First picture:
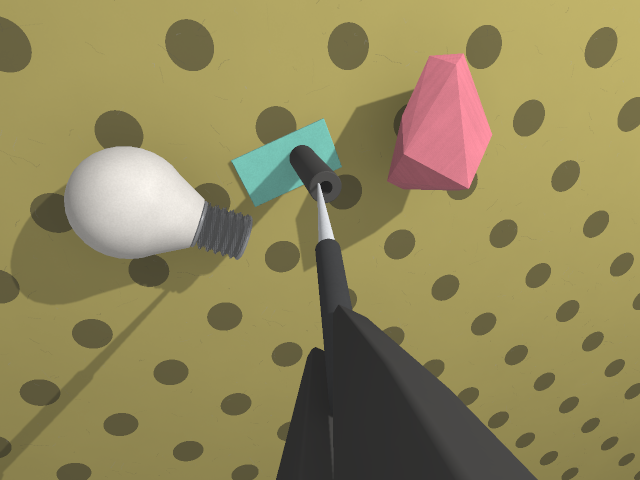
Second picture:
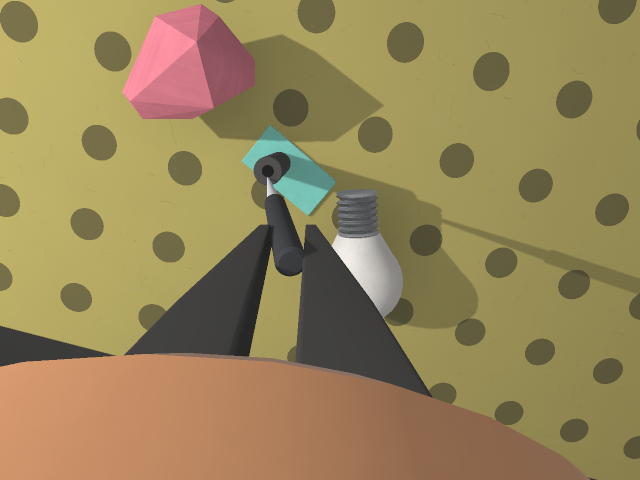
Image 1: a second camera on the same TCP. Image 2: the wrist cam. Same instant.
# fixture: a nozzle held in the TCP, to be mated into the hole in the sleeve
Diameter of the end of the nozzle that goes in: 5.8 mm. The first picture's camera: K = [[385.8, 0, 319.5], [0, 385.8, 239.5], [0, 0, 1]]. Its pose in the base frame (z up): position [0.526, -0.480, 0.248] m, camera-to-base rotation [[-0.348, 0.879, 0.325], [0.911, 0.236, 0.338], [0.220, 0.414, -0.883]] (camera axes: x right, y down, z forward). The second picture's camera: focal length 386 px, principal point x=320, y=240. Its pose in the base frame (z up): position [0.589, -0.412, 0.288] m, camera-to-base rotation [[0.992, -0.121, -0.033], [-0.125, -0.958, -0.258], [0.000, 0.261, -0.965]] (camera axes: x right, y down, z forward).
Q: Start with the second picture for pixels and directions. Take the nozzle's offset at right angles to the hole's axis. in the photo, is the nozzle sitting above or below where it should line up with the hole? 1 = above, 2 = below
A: 2
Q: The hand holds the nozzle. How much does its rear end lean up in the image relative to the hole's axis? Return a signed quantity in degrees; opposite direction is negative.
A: -5
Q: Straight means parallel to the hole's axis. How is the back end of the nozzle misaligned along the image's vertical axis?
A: Tilted down
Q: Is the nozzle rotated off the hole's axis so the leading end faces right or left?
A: left
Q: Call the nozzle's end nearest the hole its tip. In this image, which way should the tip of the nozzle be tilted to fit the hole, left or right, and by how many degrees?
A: Right, 10 degrees
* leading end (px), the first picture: x=318, y=184
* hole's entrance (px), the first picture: x=325, y=187
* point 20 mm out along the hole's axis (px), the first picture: x=337, y=202
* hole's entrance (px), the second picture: x=267, y=171
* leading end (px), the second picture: x=267, y=178
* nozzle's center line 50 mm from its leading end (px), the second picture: x=274, y=202
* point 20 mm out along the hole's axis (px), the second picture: x=262, y=174
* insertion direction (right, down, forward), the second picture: [0.00, -0.26, 0.97]
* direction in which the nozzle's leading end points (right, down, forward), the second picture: [-0.18, -0.34, 0.92]
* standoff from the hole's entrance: 0.3 mm
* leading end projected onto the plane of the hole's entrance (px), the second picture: x=268, y=178
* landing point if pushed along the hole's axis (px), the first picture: x=318, y=184
